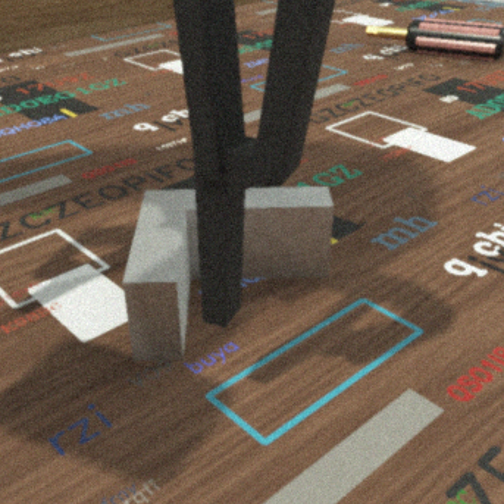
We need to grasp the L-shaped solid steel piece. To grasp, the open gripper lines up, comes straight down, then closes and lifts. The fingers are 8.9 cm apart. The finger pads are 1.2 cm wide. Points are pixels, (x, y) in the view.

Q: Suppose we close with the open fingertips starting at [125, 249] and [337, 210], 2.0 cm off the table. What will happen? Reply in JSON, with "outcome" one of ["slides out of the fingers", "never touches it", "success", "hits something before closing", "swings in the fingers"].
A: {"outcome": "success"}
